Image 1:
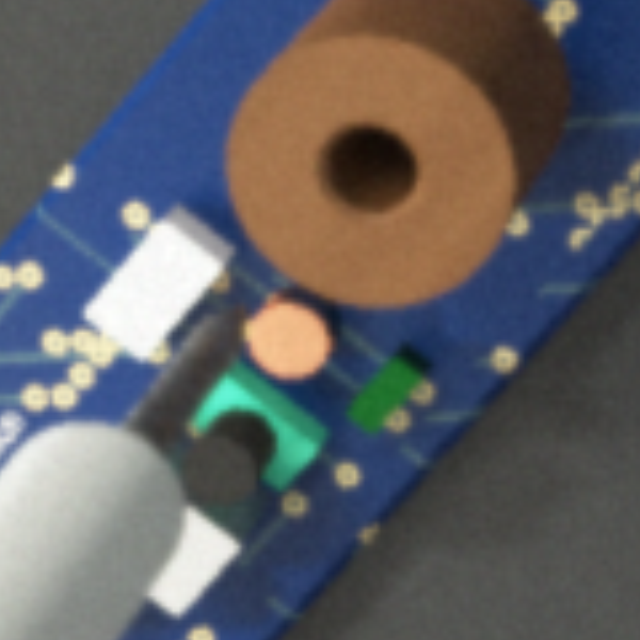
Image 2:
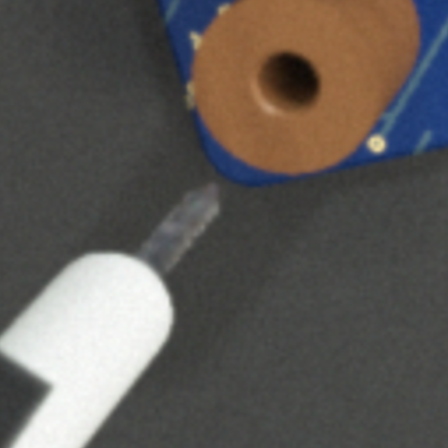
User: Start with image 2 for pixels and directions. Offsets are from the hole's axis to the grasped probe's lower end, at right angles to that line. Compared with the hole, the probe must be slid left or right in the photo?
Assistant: Left
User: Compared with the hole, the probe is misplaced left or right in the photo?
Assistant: Right
